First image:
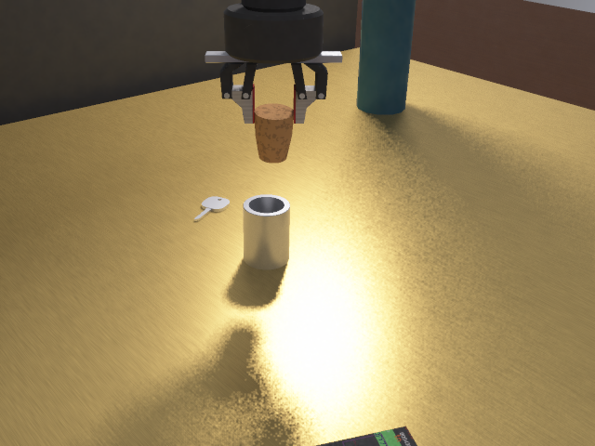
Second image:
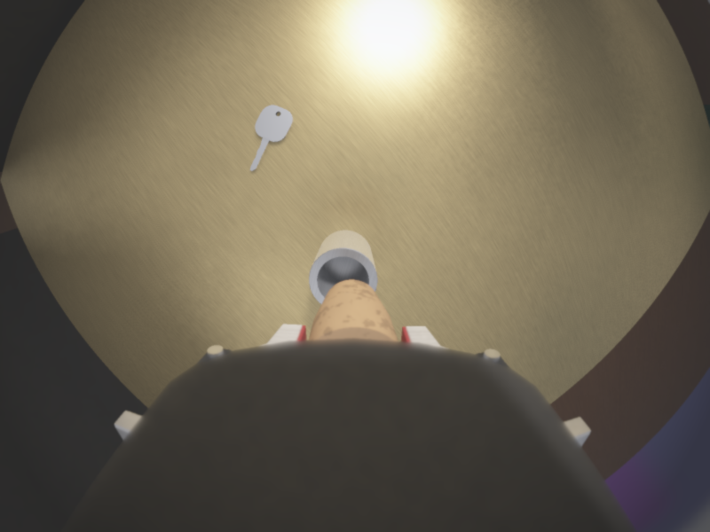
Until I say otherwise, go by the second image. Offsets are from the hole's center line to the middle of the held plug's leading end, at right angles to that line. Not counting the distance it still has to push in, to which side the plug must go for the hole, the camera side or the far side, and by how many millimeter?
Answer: To the far side, 6 mm.
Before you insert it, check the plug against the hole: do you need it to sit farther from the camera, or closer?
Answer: Farther
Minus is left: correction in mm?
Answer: -5 mm
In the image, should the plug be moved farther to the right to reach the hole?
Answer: No
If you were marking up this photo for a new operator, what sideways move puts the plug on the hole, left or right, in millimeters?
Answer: Left, 5 mm
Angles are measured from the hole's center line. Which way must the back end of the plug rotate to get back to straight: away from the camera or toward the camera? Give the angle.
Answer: Toward the camera, 4°
